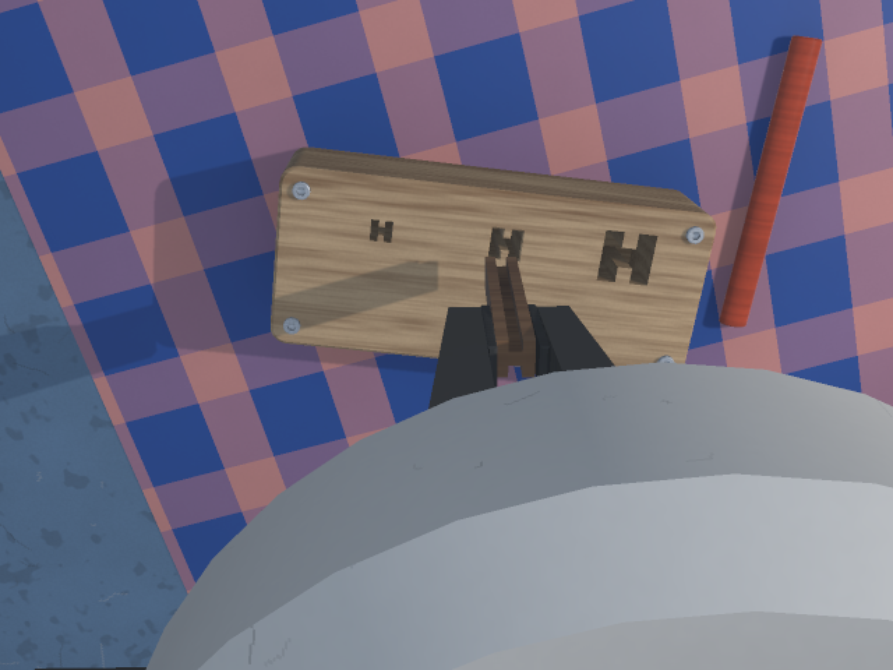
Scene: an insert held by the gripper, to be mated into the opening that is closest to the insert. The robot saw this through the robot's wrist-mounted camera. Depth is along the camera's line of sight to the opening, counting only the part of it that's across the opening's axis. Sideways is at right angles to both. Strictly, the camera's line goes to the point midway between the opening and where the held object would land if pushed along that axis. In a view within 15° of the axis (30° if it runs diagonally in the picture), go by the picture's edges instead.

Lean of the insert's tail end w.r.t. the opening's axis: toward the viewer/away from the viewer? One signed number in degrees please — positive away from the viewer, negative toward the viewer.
-1.1
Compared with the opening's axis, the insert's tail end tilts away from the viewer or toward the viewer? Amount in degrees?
toward, 1.1°
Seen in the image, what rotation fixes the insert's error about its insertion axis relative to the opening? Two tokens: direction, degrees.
clockwise 7.6
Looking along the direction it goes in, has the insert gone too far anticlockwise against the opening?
Yes
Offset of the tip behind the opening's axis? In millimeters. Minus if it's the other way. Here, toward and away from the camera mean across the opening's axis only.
2
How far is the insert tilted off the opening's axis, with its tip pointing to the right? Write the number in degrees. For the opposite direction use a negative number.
2.5
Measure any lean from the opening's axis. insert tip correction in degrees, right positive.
-2.5
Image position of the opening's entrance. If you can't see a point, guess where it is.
(505, 244)
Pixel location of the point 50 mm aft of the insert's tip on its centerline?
(514, 350)
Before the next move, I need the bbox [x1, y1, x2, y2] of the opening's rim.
[488, 228, 523, 261]
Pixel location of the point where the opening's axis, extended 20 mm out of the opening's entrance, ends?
(514, 268)
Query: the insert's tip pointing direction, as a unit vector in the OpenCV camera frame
[0.01, -0.37, 0.93]
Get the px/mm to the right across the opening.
4.0
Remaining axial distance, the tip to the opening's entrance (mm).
14 mm
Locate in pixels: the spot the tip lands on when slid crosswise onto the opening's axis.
(511, 260)
